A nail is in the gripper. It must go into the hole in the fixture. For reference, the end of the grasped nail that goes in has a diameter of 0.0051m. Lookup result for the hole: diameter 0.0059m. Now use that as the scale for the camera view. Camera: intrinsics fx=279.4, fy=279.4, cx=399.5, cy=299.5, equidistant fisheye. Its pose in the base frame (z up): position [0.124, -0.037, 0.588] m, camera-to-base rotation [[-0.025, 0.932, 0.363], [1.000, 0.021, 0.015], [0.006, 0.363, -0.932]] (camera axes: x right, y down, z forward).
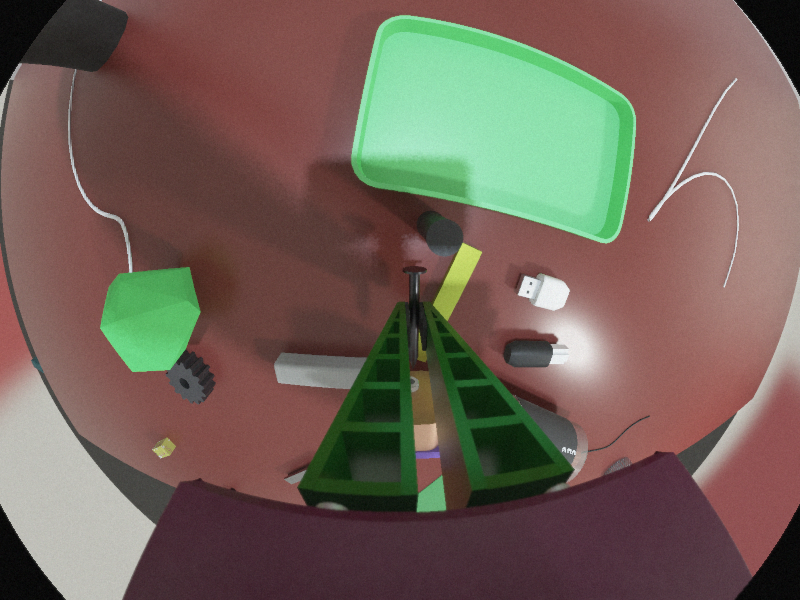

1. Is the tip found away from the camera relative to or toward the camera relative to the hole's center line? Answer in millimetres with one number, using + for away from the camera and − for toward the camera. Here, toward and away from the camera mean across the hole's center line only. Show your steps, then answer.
Tip at (413, 368), hole at (409, 381)
Gap along the axis ≈ 9.5 mm
Pushed straight in, it lands at (412, 382)
Its miss has a component of 0.5 px toward the camera
Scale that way ≈ 1.11 px/mm
Offset = 0.5 / 1.11 = 0.5 mm
Final answer: -0.5
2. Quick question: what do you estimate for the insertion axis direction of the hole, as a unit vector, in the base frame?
[1.00, 0.03, 0.00]
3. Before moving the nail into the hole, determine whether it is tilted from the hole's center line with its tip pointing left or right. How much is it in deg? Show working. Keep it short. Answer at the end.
Tip at (413, 368)
50 mm back along its center line: (414, 277)
If it were straight, that would be at (414, 277)
The difference has a component of 0.0 px left
At about 2.19 px/mm, that's 0.0 / 2.19 = 0.0 mm
Its tail end leans asin(0.0 / 50) = 0° that way
Final answer: 0 degrees
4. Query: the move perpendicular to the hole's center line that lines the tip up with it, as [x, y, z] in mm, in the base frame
[0.1, -1.8, -0.6]
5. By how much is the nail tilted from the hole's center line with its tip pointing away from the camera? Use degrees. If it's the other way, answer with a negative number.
0
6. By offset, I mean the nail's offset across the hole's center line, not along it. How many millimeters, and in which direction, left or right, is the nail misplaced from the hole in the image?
1.9 mm, right
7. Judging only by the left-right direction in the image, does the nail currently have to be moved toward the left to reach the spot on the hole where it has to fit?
Yes
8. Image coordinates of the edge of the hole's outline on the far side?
(409, 378)
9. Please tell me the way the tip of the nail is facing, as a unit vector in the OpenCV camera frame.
[0.01, 0.93, 0.36]
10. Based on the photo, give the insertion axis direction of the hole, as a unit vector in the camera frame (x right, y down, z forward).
[0.01, 0.93, 0.36]
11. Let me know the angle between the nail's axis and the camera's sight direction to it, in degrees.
55
